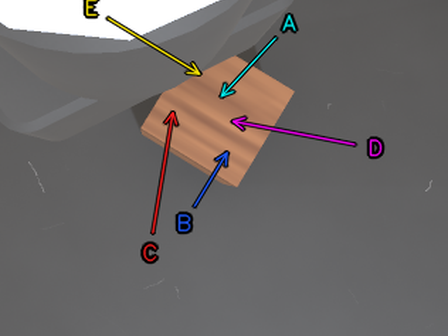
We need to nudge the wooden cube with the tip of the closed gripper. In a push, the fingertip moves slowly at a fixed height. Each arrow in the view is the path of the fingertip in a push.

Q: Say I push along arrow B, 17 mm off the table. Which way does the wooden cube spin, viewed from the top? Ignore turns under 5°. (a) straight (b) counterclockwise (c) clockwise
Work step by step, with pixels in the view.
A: The push goes from (194, 206) to (226, 153).
In the view, it goes mostly up.
The center of mass is at (211, 114).
The push's line passes right of the center of mass.
Pushing up, right of the center of mass, turns it counterclockwise.
Answer: b
